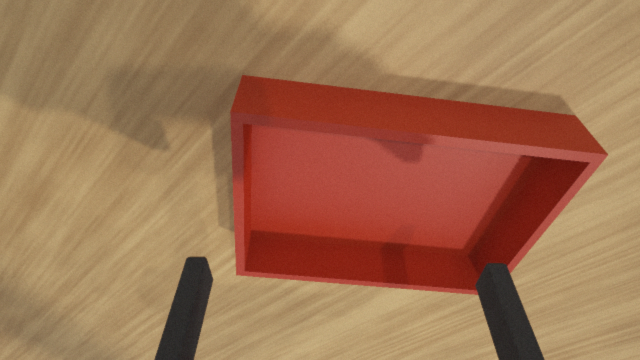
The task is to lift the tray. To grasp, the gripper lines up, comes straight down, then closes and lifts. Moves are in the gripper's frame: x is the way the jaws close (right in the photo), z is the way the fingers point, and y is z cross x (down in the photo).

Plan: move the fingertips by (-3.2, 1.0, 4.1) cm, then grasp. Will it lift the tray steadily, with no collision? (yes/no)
yes

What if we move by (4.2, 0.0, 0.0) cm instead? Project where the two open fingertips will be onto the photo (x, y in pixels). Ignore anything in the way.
(331, 269) and (599, 275)

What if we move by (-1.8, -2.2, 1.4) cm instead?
(154, 191) and (432, 197)

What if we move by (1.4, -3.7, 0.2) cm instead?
(240, 187) and (566, 194)

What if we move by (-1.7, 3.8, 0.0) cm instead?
(186, 319) and (410, 324)

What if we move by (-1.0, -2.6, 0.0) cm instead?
(162, 216) and (471, 222)

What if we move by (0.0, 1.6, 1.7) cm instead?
(227, 253) and (455, 258)
